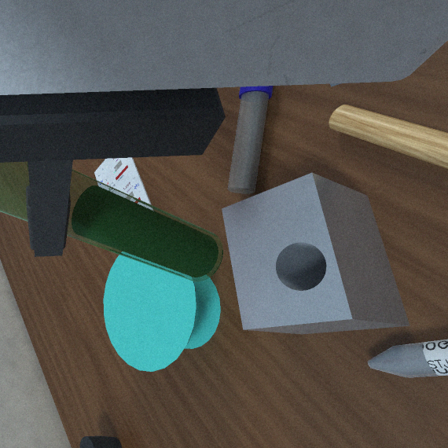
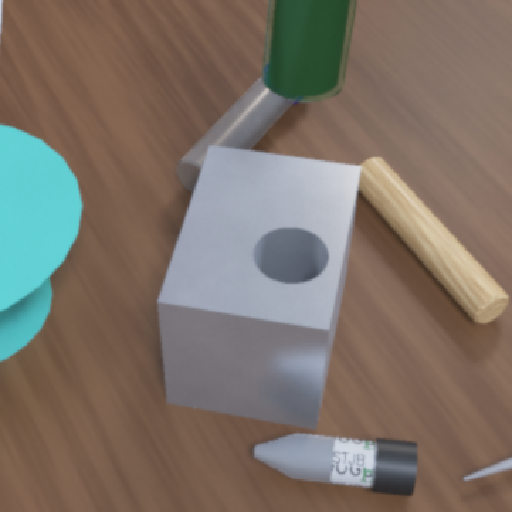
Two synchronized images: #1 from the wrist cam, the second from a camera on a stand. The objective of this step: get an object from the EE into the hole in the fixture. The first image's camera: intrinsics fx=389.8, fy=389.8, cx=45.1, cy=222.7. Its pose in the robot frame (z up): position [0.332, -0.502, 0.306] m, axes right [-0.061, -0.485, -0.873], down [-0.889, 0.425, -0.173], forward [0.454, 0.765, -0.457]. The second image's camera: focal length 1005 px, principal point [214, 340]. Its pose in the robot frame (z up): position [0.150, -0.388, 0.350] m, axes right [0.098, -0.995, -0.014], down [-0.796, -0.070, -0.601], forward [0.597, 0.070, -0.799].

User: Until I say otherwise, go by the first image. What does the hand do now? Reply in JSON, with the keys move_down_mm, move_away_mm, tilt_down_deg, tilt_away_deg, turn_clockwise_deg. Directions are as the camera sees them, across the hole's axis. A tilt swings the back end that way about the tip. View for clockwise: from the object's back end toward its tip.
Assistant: {"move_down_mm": -5.4, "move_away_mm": 3.0, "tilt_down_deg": 8, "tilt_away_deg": -2, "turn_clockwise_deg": 0}
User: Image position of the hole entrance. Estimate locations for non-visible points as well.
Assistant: [299, 266]
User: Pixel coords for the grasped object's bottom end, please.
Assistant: [201, 256]
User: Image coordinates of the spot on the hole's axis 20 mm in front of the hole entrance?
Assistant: [279, 261]
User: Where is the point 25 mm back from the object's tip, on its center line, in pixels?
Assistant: [164, 241]
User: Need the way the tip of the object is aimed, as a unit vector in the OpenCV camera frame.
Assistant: [0.85, 0.31, 0.43]
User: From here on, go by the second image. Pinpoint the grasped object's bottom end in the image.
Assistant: [302, 81]
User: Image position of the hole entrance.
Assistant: [291, 254]
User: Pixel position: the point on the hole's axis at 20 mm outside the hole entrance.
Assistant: [293, 217]
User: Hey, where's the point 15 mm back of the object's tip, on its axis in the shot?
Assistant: [308, 36]
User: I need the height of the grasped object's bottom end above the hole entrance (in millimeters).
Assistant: 85.5 mm
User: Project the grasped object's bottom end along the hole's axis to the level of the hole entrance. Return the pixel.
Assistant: [289, 267]
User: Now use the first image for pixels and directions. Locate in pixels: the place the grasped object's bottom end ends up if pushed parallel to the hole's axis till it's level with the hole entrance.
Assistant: [303, 276]
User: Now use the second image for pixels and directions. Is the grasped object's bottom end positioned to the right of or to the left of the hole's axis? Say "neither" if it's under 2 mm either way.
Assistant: neither
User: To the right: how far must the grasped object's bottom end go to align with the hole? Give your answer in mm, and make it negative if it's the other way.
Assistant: +0.2
